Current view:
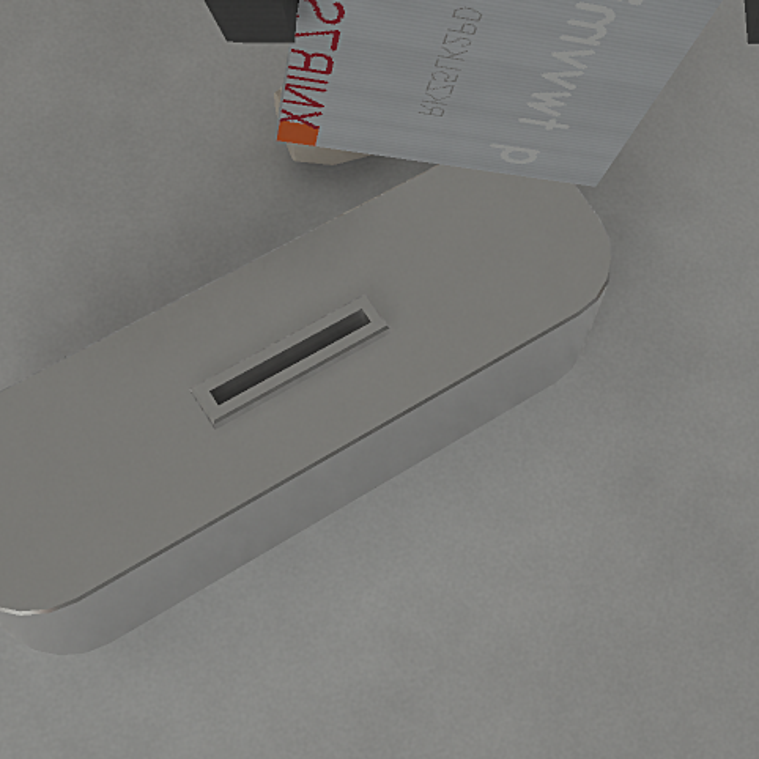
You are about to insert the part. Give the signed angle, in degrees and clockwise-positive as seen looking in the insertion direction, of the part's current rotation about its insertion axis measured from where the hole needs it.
+34°
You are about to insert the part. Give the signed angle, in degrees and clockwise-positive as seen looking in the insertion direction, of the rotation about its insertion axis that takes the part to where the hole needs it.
-34°
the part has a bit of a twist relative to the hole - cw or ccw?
cw
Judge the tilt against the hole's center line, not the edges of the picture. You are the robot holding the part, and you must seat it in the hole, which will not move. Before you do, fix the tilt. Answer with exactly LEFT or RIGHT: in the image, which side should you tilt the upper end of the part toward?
LEFT
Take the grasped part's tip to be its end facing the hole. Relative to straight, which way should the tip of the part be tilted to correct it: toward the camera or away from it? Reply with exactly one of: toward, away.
toward
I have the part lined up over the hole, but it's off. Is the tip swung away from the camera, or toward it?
Away from the camera.
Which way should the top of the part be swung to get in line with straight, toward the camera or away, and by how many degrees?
Away from the camera, 6°
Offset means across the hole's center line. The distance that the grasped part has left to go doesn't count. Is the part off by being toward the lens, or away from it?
Toward the lens, 23 mm.
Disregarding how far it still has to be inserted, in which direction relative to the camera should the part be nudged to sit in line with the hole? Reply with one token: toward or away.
away
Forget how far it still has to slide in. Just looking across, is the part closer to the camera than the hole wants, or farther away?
closer
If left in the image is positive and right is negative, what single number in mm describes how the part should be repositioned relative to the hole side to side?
+15 mm
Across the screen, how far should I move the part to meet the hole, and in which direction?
15 mm to the left
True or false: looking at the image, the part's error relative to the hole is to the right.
True
